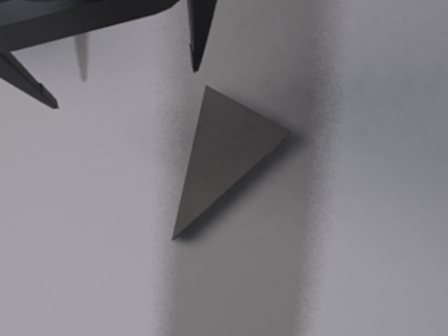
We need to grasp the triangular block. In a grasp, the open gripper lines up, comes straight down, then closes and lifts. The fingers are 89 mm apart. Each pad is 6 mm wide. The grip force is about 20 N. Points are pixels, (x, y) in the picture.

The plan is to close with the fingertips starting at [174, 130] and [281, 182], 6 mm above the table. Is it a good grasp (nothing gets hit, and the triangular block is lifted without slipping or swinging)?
Yes.
